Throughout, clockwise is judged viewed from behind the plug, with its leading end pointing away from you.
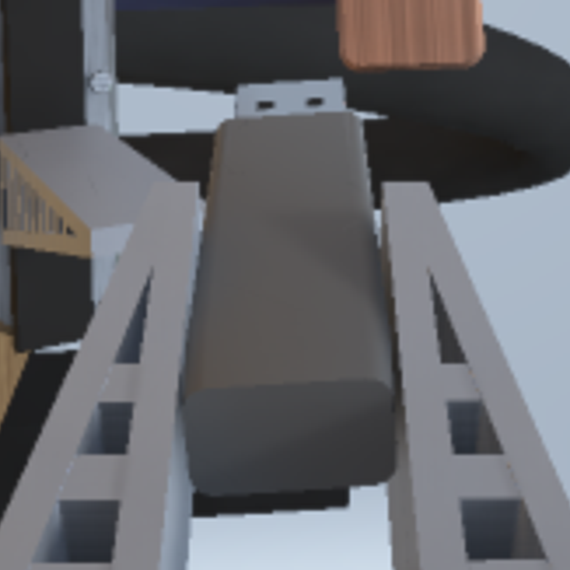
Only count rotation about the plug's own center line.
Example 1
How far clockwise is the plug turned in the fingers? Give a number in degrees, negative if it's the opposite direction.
-4
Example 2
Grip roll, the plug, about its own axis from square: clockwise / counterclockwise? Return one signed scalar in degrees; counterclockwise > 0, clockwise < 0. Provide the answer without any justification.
4
